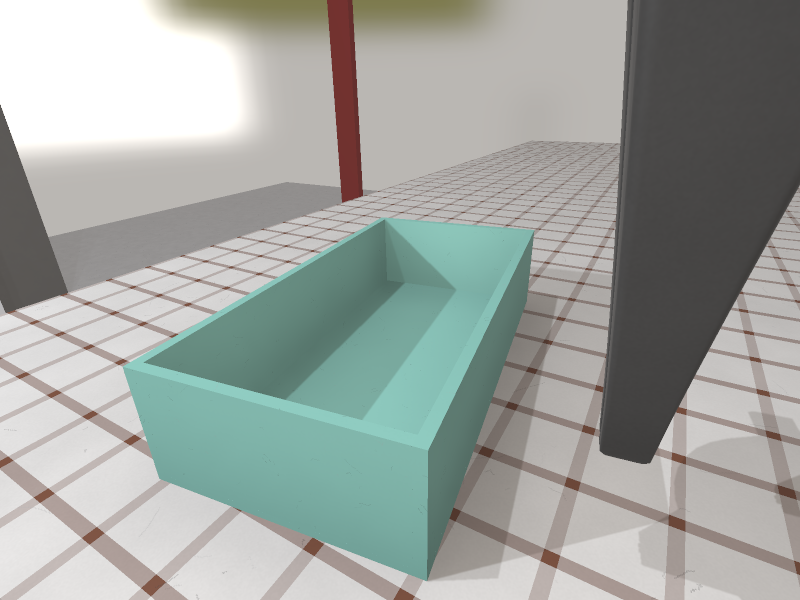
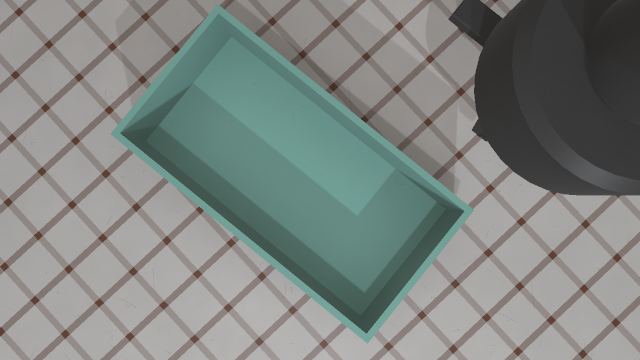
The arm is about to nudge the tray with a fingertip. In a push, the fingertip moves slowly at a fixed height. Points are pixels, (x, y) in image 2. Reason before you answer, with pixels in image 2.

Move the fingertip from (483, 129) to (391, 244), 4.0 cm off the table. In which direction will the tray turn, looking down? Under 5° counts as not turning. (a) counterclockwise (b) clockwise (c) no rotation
Center of mass: (294, 174)
Looking along the push, its line passes 7.2 cm left of the center of mass.
Pushing on the left turns it clockwise.
Answer: b
